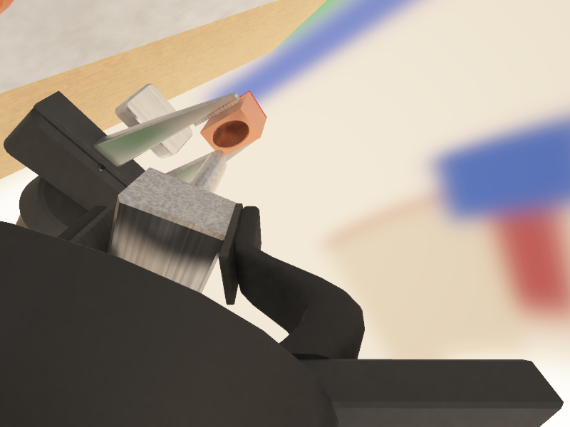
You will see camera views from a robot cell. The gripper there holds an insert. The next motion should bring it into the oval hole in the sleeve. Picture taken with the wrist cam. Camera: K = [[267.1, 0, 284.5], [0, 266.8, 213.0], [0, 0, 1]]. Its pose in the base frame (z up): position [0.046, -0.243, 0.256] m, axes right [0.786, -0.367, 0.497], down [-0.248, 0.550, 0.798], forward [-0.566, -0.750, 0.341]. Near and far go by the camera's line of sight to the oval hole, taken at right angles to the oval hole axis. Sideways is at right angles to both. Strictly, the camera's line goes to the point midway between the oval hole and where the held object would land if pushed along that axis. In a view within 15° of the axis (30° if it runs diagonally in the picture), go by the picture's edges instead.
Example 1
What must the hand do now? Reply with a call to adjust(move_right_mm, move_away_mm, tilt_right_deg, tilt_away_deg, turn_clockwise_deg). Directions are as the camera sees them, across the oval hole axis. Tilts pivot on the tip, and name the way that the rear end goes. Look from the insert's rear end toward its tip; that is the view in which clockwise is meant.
adjust(-0.4, -3.2, 2, 13, 34)
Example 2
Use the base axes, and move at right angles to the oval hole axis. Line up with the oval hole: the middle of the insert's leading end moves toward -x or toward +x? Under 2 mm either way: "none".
+x
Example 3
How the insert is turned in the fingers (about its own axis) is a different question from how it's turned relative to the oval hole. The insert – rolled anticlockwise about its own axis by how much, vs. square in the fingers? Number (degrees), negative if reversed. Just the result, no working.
-26.1
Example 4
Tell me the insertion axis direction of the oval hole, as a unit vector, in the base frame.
[-0.16, -0.95, -0.26]
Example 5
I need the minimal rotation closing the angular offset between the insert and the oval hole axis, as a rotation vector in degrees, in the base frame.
[7, -4, 11]
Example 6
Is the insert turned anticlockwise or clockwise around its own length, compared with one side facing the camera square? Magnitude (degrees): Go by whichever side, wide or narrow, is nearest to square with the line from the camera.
Anticlockwise, 8.5°
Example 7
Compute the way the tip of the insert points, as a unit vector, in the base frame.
[-0.35, -0.93, -0.13]
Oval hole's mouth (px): x=229, y=135
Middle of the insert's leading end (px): x=214, y=168
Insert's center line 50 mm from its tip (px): x=175, y=233
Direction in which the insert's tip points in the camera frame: [0.00, -0.53, 0.85]
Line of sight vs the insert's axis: 26.4°
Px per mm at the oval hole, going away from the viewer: 1.7
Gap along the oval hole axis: 25.7 mm
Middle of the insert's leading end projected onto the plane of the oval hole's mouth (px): x=228, y=140
